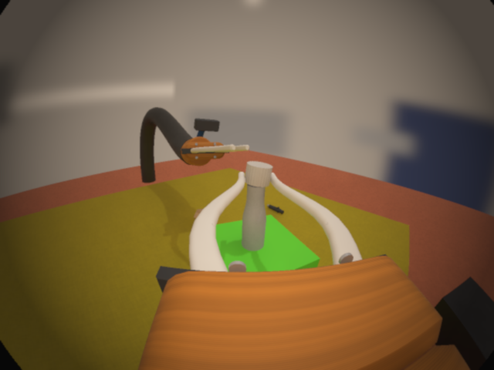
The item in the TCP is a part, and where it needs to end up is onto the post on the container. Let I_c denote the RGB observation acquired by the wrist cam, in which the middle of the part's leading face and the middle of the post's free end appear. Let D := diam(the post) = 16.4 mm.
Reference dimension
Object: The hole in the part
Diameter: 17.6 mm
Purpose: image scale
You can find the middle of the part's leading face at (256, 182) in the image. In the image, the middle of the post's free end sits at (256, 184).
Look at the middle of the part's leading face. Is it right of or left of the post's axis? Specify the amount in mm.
Right, 0.3 mm
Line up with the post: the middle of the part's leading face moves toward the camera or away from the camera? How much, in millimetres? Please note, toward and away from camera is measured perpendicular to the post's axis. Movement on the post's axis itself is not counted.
Unclear from this view: probably between 5.0 mm toward and 7.0 mm away. I'd look again from closer, or from another side.
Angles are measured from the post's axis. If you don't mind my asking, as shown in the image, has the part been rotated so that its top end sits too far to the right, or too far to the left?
Its top end sits 6° too far to the right.
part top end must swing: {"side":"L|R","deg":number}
{"side":"L","deg":6}
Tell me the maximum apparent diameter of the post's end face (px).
18 px
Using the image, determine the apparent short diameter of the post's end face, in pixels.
6 px
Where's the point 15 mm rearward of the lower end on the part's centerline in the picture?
(259, 166)
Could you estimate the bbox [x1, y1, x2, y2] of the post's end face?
[247, 181, 265, 187]
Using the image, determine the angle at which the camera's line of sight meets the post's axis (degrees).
71°
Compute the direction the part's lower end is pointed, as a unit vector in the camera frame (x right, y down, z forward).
[-0.15, 0.94, 0.30]
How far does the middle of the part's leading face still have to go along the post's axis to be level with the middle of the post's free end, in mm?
1.7 mm
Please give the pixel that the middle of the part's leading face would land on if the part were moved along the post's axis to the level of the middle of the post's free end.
(256, 184)
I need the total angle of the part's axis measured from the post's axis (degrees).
6°
